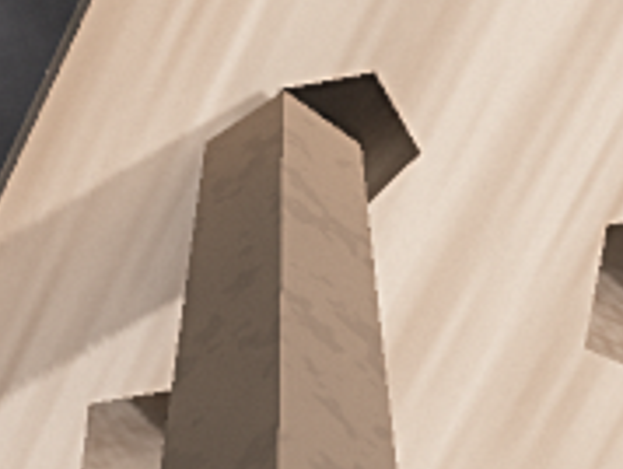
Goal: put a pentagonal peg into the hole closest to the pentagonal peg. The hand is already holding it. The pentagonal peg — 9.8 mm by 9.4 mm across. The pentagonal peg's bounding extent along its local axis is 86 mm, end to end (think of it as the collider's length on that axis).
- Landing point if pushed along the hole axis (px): x=281, y=152
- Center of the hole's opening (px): x=338, y=143
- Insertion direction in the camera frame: [0.02, -0.23, 0.97]
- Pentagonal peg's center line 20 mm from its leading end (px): x=280, y=308

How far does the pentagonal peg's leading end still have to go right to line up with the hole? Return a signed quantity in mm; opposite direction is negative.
4

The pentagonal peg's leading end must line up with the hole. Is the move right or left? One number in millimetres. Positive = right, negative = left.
4

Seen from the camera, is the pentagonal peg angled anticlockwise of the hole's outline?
Yes

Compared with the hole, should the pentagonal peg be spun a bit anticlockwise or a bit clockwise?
clockwise
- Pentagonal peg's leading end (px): x=282, y=165
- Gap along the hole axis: 2 mm

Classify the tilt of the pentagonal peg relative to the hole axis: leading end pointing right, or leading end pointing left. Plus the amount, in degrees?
Right, 1.6 degrees

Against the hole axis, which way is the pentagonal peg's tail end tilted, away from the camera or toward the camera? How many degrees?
Toward, 0.4 degrees
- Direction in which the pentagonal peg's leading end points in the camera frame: [0.05, -0.23, 0.97]
